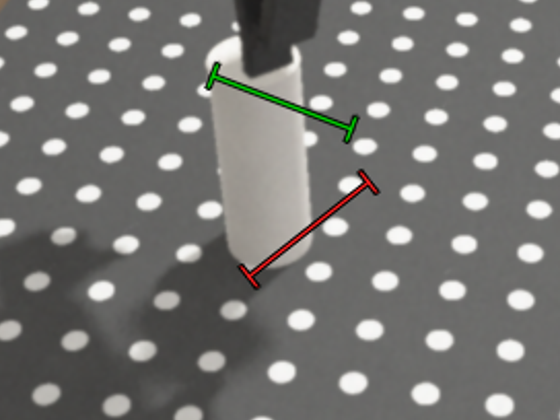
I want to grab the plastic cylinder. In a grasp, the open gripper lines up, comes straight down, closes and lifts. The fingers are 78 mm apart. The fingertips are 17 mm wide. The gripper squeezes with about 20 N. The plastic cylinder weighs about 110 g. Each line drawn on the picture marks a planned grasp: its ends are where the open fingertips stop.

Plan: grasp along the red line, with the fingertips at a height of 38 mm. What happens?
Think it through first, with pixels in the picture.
Open fingertips: (249, 276) and (368, 182)
Way in: clear.
Between the pads: nothing. They close 12 mm to the side of it.
Answer: The fingers miss it, and close on air.
